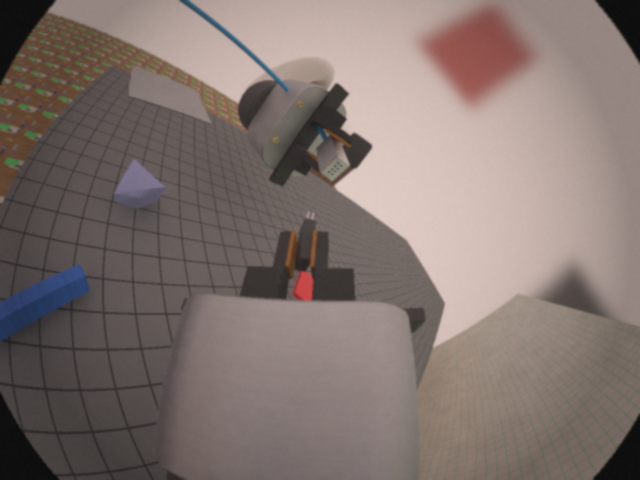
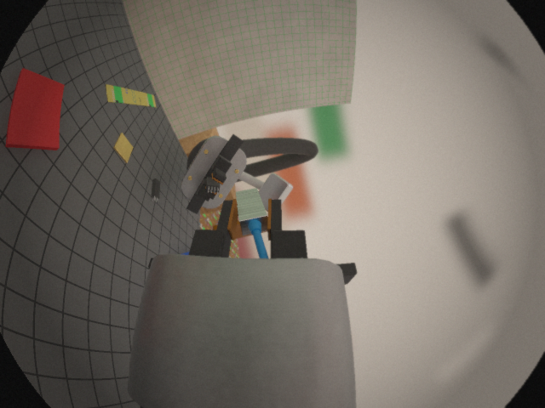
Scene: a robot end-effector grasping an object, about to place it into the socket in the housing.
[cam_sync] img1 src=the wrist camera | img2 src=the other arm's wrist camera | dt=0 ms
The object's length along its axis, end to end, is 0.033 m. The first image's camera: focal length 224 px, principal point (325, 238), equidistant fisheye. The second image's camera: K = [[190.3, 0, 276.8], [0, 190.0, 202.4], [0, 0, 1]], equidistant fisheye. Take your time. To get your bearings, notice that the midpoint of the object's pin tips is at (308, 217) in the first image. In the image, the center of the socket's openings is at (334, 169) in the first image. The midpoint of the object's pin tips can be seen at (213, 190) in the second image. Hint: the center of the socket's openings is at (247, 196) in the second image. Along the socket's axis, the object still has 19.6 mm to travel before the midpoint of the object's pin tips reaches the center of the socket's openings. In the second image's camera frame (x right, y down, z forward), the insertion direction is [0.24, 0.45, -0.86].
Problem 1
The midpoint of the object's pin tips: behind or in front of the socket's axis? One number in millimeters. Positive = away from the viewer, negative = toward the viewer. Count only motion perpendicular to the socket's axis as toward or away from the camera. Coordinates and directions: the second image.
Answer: 3.5

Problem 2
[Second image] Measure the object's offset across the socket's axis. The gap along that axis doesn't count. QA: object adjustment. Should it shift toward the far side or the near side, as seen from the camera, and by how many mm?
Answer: Near side, 3.5 mm

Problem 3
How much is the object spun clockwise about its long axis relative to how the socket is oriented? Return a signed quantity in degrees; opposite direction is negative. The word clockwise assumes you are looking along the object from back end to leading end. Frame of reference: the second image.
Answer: -22

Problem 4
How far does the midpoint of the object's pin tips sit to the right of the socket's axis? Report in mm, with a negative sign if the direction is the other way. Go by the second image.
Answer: -25.5

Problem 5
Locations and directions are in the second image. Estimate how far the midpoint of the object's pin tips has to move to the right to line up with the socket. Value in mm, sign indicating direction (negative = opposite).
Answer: 25.5

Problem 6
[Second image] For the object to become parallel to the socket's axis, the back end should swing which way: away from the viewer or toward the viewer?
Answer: Toward

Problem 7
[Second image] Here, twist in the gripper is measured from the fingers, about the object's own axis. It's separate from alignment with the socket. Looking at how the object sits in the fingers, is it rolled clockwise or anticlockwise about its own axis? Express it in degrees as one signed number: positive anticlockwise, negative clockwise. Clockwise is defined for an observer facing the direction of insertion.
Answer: -23
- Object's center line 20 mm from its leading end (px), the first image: (305, 244)
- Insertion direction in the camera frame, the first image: [-0.09, -0.72, 0.69]
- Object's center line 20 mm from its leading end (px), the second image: (212, 184)
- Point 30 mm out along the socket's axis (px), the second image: (243, 181)
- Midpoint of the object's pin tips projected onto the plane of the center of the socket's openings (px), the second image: (211, 201)
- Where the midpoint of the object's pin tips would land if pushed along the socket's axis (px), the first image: (307, 197)

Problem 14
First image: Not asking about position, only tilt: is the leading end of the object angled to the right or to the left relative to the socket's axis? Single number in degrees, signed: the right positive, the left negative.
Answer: 7

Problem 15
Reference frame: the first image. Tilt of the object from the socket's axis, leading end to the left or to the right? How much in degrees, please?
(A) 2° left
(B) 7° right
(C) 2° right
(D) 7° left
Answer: B
